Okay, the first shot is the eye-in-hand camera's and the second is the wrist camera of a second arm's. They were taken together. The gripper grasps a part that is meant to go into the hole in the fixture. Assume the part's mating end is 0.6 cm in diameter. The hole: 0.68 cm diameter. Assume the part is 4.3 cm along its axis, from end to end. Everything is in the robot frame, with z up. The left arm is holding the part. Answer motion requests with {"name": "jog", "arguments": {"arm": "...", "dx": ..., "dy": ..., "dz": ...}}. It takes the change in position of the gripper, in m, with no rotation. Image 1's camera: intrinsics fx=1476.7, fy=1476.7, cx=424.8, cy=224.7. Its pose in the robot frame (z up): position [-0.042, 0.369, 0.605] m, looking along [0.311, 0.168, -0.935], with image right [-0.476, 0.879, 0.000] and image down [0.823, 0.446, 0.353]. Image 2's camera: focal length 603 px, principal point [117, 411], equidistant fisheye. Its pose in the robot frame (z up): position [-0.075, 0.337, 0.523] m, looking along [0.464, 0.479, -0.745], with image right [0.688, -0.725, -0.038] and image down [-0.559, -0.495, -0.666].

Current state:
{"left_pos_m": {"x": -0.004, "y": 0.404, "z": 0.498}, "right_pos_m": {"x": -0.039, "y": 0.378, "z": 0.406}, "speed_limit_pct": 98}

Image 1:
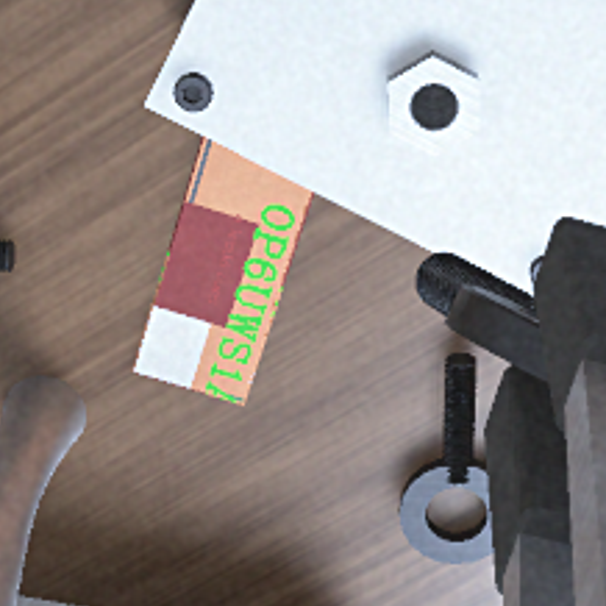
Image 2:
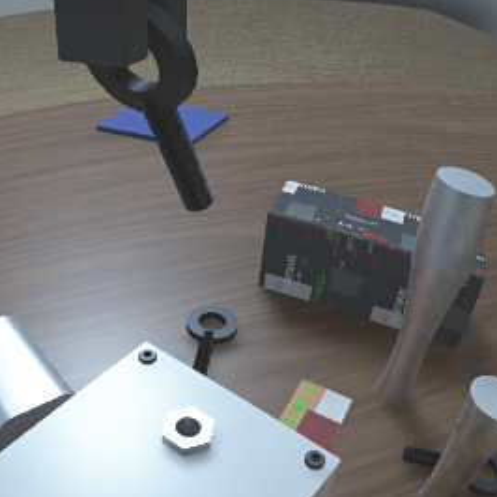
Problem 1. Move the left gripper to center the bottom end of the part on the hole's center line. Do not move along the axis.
{"name": "jog", "arguments": {"arm": "left", "dx": 0.001, "dy": 0.000, "dz": 0.000}}
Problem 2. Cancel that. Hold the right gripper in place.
{"name": "jog", "arguments": {"arm": "right", "dx": 0.000, "dy": 0.000, "dz": 0.000}}
